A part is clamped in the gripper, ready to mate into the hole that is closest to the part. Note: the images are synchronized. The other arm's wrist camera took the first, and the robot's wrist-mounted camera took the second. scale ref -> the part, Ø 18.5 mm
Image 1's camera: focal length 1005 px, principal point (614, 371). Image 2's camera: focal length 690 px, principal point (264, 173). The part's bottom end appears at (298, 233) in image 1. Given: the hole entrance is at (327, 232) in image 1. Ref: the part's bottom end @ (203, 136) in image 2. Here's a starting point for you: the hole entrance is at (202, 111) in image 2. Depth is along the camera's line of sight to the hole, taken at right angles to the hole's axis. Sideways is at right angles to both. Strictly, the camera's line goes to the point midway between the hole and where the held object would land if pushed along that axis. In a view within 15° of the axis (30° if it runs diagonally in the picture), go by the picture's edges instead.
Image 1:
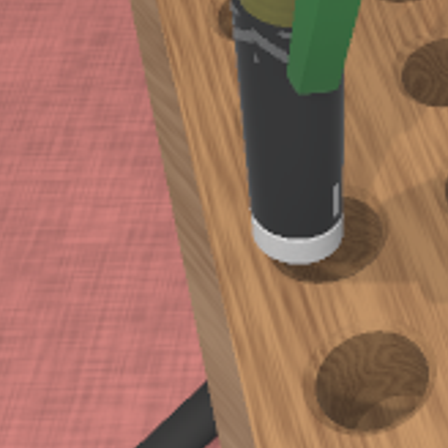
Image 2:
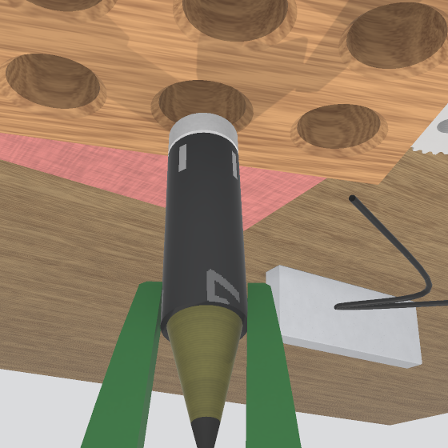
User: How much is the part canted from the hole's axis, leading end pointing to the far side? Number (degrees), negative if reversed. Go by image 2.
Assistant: 16
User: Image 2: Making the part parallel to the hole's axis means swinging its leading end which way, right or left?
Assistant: Right
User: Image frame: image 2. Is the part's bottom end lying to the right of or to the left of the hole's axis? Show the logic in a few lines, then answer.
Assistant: Leading end at (203, 136), hole at (202, 111)
Gap along the axis ≈ 4.2 mm
Pushed straight in, it lands at (204, 123)
Its miss has a component of 2.5 px right
Scale that way ≈ 3.71 px/mm
Offset = 2.5 / 3.71 = 0.7 mm
Answer: Right
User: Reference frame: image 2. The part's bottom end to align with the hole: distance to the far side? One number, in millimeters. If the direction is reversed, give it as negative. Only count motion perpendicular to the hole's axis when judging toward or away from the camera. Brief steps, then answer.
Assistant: Image 2: leading end at (203, 136), hole at (202, 111)
Image 1: leading end at (298, 233), hole at (327, 232)
Let g be the gap along the axis, d the offset away from image 2's camera, and s the offset to the right in image 2
s ≈ 0.7 mm
In image 2 it looks 6.7 mm out along the axis: 0.82 g + 0.57 d = 6.7
In image 1 it looks -5.8 mm across the axis (right is positive): -1.0 d + 0.05 s = -5.8
Solving: g = 4.1 mm, d = 5.8 mm
Answer: -5.8
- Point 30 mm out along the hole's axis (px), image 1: (284, 138)
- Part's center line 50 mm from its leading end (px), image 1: (290, 44)
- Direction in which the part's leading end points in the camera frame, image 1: [-0.22, 0.55, 0.80]
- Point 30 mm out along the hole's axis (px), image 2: (196, 212)
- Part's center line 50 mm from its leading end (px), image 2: (204, 288)
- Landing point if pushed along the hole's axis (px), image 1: (304, 245)
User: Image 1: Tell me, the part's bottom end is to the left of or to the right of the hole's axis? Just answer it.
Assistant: Left
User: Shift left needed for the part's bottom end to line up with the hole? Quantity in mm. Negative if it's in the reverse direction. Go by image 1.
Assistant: -5.8
